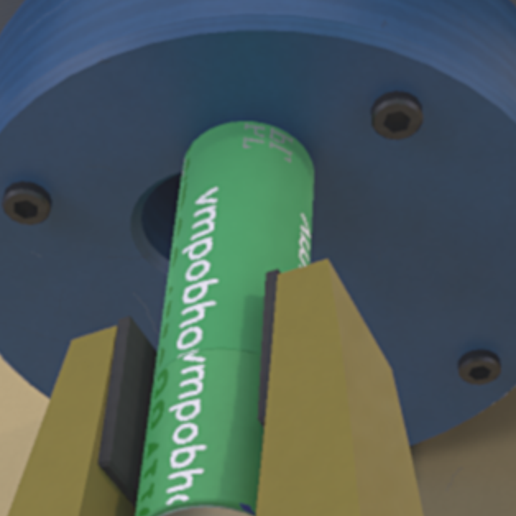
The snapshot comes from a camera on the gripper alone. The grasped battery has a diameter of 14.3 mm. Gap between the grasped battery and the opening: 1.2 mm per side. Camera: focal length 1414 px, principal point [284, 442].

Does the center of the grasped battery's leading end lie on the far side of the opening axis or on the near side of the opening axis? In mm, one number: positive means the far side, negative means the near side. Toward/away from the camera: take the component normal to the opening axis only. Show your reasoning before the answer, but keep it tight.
Leading end at [248, 171], opening at [212, 230]
Gap along the axis ≈ 0.4 mm
Pushed straight in, it lands at [248, 169]
Its miss has a component of 63.9 px to the near side
Scale that way ≈ 6.58 px/mm
Offset = 63.9 / 6.58 = 9.7 mm
So: -9.7

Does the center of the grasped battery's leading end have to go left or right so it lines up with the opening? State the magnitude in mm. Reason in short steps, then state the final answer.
Leading end at [248, 171], opening at [212, 230]
Gap along the axis ≈ 0.4 mm
Pushed straight in, it lands at [248, 169]
Its miss has a component of 32.2 px right
Scale that way ≈ 8.92 px/mm
Offset = 32.2 / 8.92 = 3.6 mm
So: left, 3.6 mm

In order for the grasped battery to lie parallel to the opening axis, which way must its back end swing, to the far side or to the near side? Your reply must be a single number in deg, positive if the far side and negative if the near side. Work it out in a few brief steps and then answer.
Leading end at [248, 171]
30 mm back along its center line: [229, 378]
If it were straight, that would be at [237, 382]
The difference has a component of 4.1 px to the near side
At about 6.62 px/mm, that's 4.1 / 6.62 = 0.6 mm
Its back end leans asin(0.6 / 30) = 1° that way, so its leading end points to the far side
So: 1

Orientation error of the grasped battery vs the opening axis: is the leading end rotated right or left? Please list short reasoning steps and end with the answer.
Leading end at [248, 171]
30 mm back along its center line: [229, 378]
If it were straight, that would be at [237, 382]
The difference has a component of 8.7 px left
At about 10.38 px/mm, that's 8.7 / 10.38 = 0.8 mm
Its back end leans asin(0.8 / 30) = 2° that way, so its leading end points right
So: right
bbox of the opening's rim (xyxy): [140, 176, 284, 280]
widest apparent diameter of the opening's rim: 144 px
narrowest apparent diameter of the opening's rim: 104 px
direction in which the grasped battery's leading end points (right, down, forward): [0.05, -0.78, 0.62]
